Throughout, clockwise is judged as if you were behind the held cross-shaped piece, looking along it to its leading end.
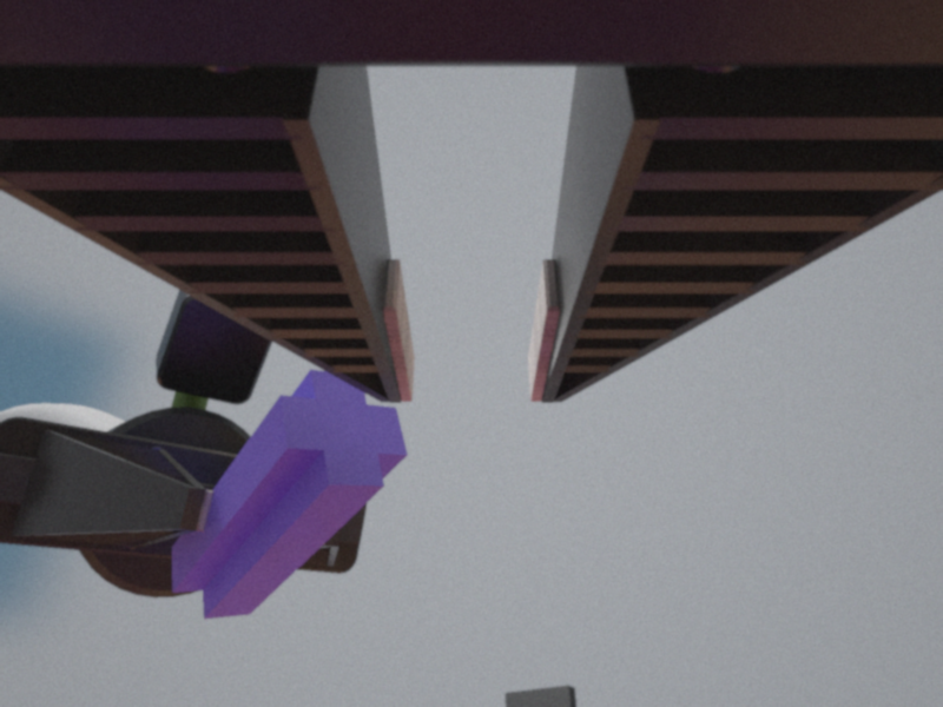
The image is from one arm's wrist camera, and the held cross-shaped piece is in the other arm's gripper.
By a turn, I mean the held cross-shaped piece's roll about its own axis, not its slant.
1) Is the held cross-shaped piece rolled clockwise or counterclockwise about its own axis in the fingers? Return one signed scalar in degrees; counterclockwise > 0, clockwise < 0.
-8
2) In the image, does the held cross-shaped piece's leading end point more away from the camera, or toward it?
Toward
